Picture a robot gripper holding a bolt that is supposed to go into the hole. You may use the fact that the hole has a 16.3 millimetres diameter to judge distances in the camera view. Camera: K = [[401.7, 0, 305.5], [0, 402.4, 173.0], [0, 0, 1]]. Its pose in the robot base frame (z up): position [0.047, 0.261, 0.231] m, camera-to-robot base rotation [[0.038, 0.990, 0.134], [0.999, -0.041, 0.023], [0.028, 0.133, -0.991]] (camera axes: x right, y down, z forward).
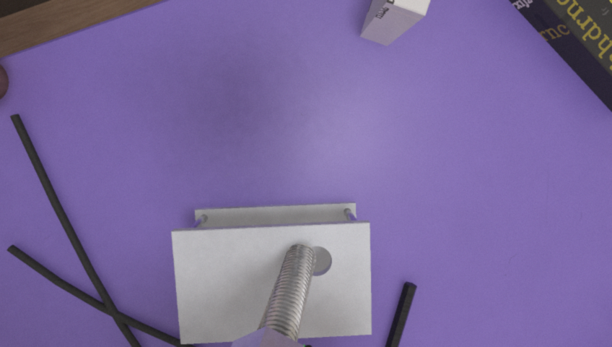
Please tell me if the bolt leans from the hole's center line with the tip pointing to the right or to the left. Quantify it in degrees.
11 degrees right
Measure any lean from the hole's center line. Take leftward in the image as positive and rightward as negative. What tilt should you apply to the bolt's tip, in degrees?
11°
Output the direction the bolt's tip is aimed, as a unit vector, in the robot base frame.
[-0.19, 0.18, -0.96]
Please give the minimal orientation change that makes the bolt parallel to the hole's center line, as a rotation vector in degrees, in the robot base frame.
[-11, -11, 0]
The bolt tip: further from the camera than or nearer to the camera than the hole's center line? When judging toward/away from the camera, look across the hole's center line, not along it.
Nearer
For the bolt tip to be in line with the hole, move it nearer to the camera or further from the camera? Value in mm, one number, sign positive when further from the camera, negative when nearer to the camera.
+4.4
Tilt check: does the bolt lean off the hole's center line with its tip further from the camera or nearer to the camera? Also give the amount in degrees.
11 degrees nearer
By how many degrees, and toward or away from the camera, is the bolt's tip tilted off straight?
11 degrees, toward the camera.
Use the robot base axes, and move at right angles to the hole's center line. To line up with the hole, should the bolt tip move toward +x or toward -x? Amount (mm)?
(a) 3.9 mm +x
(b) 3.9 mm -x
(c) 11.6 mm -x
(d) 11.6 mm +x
a
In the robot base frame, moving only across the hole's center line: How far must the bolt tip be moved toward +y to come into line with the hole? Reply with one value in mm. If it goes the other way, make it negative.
+7.7
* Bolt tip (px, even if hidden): (301, 255)
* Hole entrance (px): (316, 261)
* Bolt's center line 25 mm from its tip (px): (292, 284)
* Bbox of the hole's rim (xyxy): [301, 246, 331, 276]
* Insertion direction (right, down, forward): [-0.03, -0.13, 0.99]
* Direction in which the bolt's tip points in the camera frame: [0.15, -0.33, 0.93]
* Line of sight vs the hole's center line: 20 degrees
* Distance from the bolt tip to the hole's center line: 8.6 mm
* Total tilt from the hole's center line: 15 degrees
